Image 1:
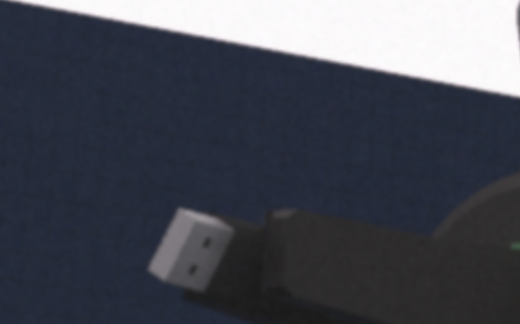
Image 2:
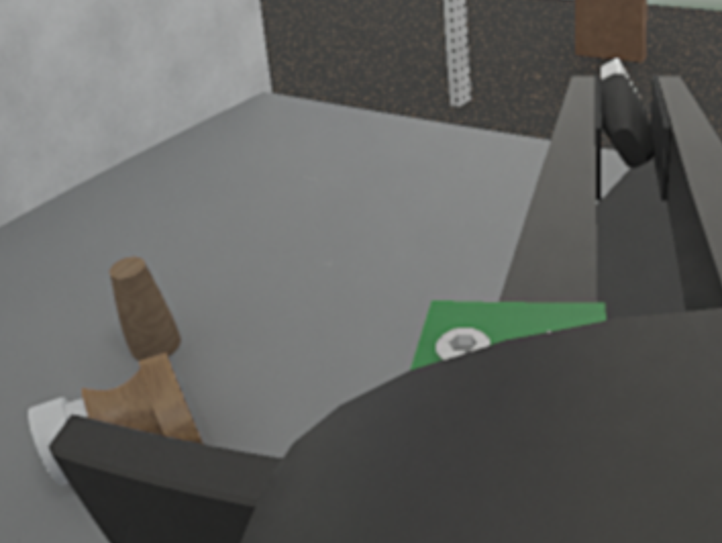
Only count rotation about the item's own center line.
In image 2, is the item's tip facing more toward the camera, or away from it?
Away
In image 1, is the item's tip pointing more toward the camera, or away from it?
Toward
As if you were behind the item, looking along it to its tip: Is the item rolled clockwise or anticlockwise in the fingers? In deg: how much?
Anticlockwise, 30°
